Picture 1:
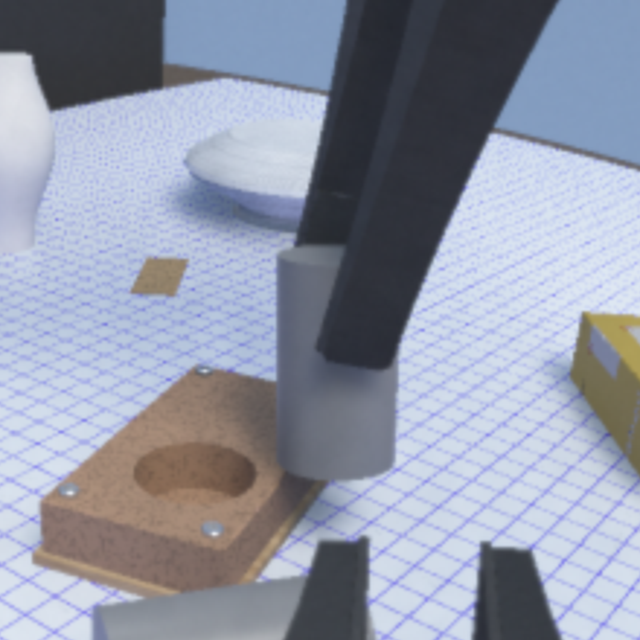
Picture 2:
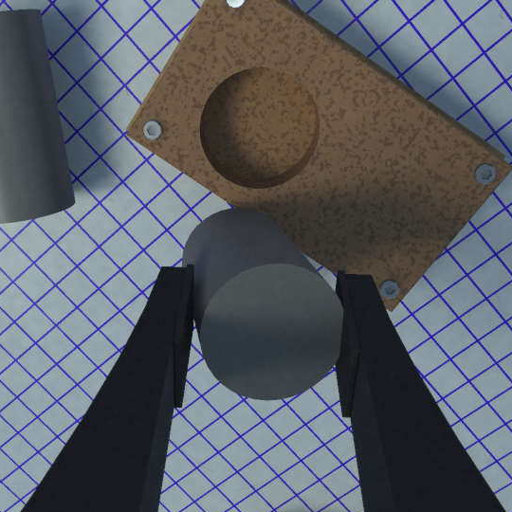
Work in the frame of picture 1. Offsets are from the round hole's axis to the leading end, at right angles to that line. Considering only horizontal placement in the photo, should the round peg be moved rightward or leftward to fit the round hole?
It should be moved leftward.
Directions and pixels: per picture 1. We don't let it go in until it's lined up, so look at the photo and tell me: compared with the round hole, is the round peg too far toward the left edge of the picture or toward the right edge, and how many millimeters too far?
Toward the right edge, 36 mm
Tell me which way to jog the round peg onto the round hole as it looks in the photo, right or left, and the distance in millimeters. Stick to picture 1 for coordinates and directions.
Left, 36 millimeters
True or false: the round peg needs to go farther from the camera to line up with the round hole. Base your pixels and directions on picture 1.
False
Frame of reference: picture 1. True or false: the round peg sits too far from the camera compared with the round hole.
True
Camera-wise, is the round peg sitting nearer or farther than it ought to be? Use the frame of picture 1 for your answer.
farther
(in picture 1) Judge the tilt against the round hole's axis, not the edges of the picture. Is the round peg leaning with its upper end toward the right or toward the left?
Its upper end is leaning toward the left.
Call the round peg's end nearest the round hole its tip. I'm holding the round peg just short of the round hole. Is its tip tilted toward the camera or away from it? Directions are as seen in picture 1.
Toward the camera.
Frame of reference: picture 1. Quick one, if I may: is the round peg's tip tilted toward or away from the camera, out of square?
Toward
